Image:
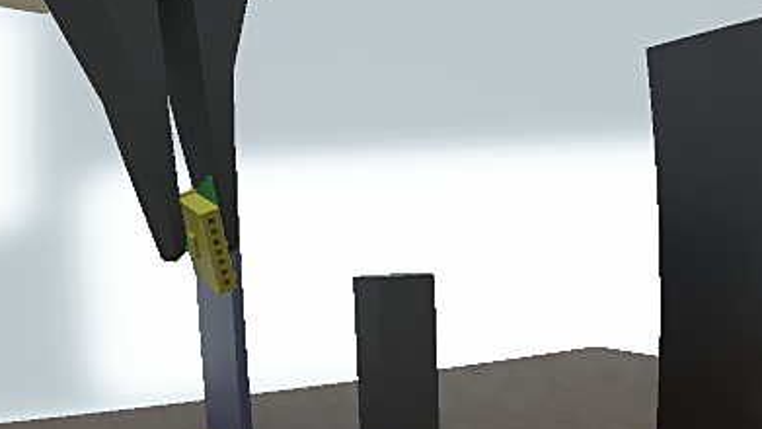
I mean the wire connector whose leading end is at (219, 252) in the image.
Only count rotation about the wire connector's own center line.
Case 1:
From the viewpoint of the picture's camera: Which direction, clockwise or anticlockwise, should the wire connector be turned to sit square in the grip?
Clockwise
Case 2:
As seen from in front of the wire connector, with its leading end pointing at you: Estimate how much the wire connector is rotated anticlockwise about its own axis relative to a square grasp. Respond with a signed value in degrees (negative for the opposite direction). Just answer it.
22
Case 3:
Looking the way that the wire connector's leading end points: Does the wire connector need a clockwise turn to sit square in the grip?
No
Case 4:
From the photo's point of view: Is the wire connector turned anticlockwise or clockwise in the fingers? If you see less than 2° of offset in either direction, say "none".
Anticlockwise
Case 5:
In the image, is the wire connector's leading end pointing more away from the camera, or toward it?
Toward
